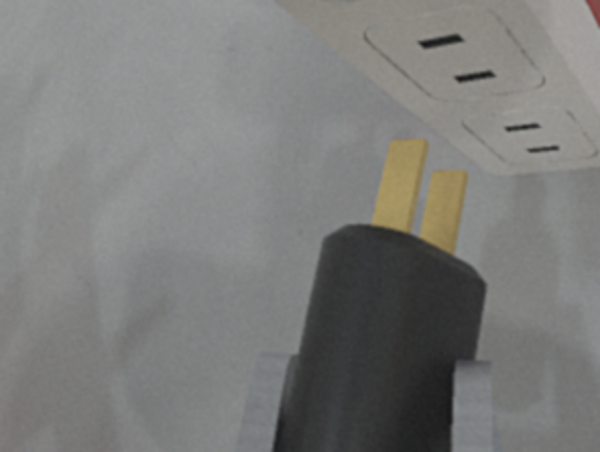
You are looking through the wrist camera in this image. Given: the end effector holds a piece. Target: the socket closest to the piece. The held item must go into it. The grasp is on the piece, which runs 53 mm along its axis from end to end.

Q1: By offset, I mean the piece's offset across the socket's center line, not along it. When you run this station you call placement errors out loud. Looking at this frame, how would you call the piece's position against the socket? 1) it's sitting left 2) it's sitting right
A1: 1
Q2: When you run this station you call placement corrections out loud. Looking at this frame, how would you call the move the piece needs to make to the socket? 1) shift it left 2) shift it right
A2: 2
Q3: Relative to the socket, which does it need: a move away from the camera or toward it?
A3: toward
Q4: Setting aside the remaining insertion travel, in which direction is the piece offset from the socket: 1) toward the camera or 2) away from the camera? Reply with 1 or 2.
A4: 2
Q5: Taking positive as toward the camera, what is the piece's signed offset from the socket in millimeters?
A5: -1 mm
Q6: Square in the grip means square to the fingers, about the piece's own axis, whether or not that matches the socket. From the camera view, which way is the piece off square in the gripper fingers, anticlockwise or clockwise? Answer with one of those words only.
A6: anticlockwise
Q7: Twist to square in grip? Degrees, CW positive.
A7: +25.8°
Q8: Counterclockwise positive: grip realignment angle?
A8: -25.8°
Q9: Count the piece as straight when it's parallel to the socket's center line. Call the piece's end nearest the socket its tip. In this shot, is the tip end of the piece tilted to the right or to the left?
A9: It's tilted to the right.
